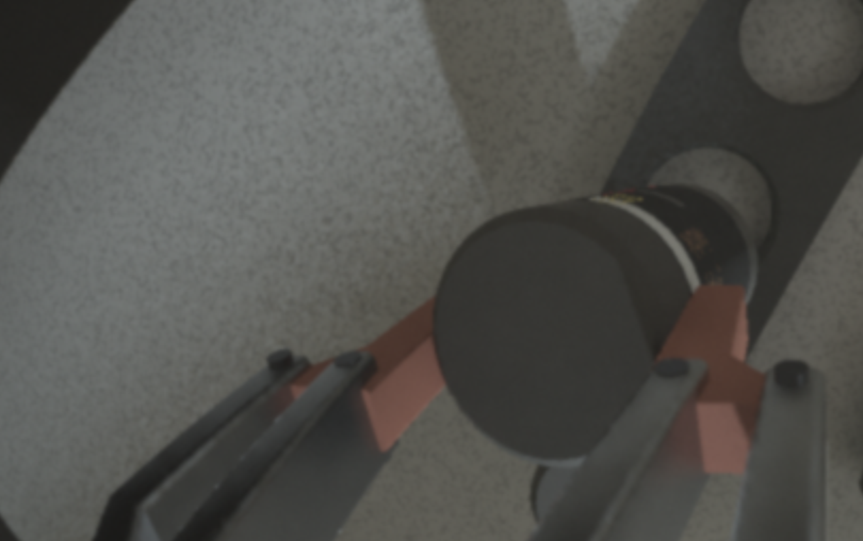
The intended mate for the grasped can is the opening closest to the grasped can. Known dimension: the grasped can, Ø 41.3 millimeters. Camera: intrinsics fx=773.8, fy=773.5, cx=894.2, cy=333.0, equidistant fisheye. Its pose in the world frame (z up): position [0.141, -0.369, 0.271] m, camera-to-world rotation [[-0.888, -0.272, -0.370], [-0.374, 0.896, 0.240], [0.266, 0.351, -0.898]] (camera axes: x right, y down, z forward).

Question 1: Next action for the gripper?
Tilt the grasped can's tail end 14 deg right and 8 deg toward the bottom of the picture, pivoting on its leading end. Shift the grasped can 8.7 mm right. Then slide it straight in.

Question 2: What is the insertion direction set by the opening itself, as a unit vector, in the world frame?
[0.00, 0.00, -1.00]

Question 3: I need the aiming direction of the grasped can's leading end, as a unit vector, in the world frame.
[-0.28, 0.04, -0.96]

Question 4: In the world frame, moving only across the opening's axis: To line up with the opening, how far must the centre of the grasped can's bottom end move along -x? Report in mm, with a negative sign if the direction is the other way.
7.7

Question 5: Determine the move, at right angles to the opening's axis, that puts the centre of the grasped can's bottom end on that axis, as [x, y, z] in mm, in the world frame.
[-7.7, -4.2, 0.0]
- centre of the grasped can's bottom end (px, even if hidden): (681,262)
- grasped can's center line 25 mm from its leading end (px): (654,277)
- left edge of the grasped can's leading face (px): (614,266)
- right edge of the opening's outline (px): (774,211)
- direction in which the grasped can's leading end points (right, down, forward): [-0.02, -0.23, 0.97]
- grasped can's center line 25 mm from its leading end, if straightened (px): (682,290)
